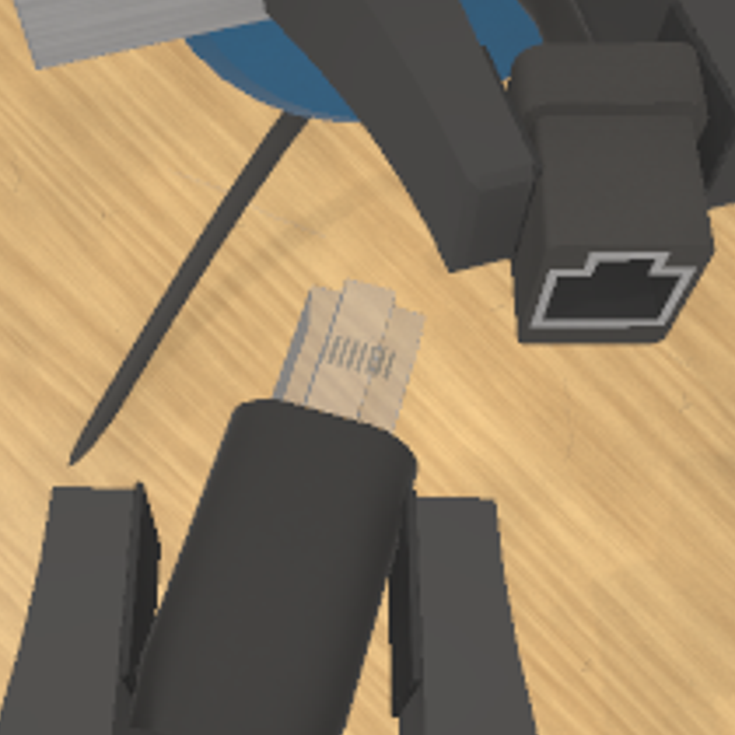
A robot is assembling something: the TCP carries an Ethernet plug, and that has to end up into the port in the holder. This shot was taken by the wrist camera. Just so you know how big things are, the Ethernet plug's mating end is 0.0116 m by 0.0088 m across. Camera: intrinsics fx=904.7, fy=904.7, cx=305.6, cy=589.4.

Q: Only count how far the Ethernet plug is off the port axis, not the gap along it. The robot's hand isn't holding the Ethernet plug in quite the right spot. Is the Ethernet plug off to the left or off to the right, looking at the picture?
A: It's off to the left.
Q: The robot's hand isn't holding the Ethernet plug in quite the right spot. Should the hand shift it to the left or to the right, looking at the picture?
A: It should shift it to the right.
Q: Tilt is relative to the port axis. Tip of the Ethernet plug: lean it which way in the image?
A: Left
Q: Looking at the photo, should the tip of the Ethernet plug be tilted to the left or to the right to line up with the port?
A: To the left.
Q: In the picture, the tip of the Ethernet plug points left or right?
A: right
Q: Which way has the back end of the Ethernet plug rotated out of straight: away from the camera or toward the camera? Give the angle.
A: Toward the camera, 4°
